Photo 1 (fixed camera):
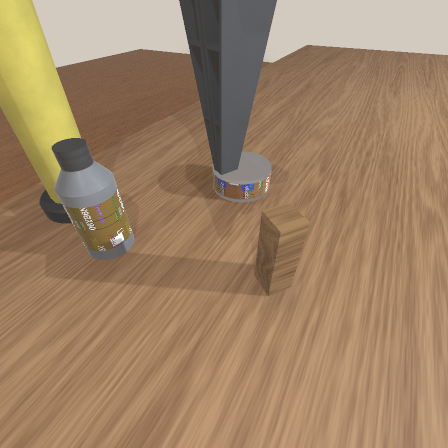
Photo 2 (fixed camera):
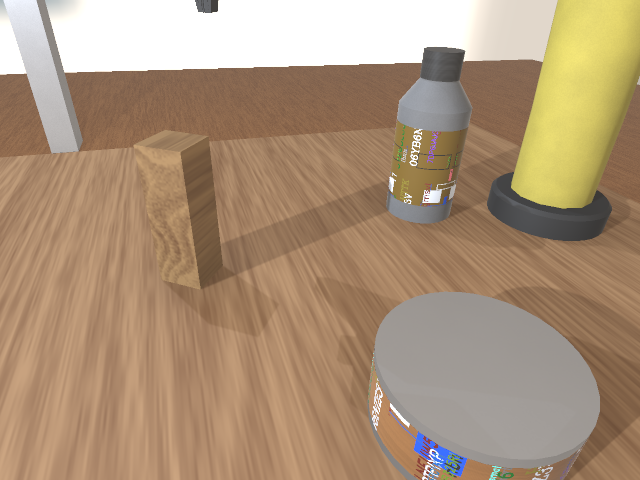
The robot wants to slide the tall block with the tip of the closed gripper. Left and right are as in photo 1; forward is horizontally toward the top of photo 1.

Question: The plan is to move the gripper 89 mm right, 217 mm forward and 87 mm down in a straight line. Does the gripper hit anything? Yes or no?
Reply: No
